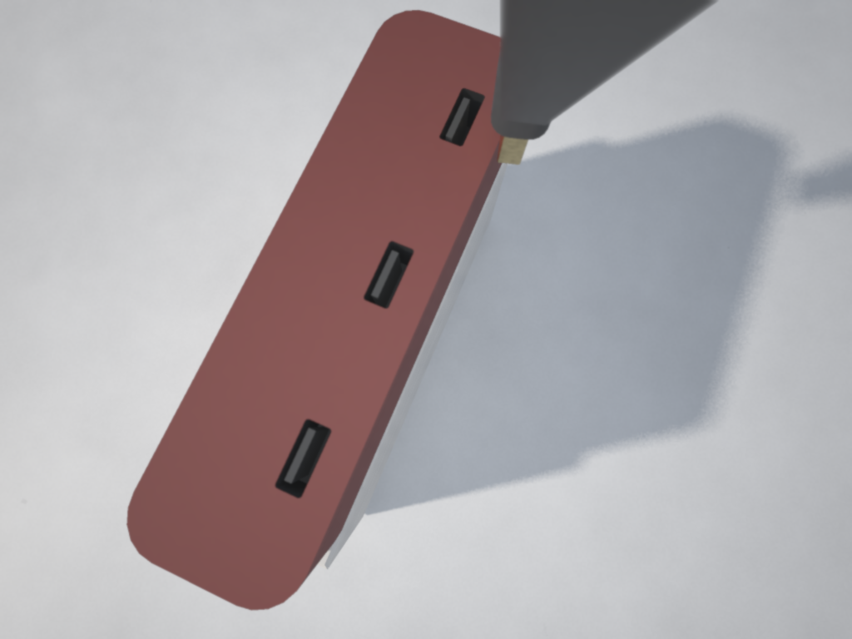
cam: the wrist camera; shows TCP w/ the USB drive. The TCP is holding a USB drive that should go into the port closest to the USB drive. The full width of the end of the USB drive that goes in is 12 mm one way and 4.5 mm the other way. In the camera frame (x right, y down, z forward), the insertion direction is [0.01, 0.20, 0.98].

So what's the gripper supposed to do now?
Tilt the USB drive's tail end 3.3 degrees to the far side, pivoting on its tip. Roll it 14.9 degrees clockwise, as seen from its tail end. Move the USB drive 10 mm left and 4 mm to the far side. Then push it straight in.

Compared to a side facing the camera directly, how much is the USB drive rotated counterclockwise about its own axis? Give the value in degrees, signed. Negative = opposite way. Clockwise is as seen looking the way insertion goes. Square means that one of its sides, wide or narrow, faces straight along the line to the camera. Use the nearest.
7.5
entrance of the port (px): (462, 116)
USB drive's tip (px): (511, 135)
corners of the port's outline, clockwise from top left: (462, 87), (485, 95), (462, 147), (438, 138)
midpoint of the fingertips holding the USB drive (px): (532, 36)
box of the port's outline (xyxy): [438, 87, 485, 147]
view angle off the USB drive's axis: 31.4 degrees
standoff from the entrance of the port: 3 mm
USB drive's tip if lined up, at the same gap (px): (463, 107)
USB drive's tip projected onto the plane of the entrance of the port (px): (509, 143)
